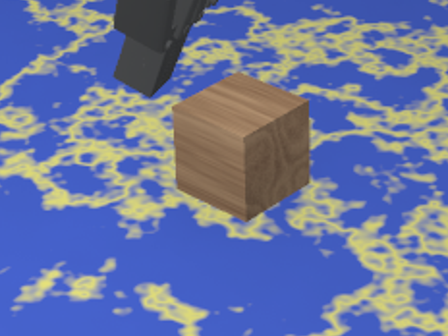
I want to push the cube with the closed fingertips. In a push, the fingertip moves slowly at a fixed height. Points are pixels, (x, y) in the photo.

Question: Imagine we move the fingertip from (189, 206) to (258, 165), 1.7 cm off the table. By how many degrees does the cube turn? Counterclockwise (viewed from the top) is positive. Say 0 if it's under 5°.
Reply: 56
